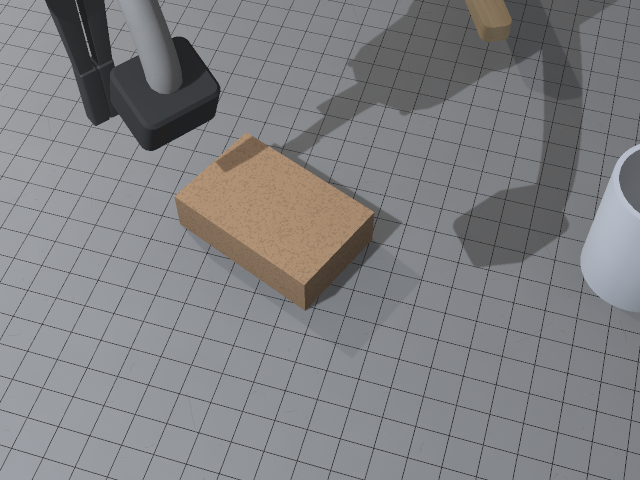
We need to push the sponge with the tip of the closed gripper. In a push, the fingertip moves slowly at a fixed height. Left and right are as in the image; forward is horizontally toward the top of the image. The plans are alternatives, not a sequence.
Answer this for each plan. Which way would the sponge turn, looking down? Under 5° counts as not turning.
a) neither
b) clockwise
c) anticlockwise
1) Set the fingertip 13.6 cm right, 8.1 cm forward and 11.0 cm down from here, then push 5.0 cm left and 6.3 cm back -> a
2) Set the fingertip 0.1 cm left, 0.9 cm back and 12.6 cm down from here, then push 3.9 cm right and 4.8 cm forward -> b
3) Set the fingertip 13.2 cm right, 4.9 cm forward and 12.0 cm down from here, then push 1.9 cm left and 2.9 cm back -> b
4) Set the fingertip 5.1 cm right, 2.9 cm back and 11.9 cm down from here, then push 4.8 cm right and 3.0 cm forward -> c
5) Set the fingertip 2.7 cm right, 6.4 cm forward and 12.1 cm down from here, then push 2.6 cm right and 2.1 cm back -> a
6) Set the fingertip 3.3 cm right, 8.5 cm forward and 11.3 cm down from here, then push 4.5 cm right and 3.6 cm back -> b
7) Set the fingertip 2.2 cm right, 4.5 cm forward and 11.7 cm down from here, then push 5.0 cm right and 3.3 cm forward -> b
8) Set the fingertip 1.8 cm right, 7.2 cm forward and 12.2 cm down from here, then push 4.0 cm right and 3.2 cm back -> a
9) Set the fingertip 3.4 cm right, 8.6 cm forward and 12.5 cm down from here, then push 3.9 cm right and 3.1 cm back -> b
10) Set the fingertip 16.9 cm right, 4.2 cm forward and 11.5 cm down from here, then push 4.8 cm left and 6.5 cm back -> b
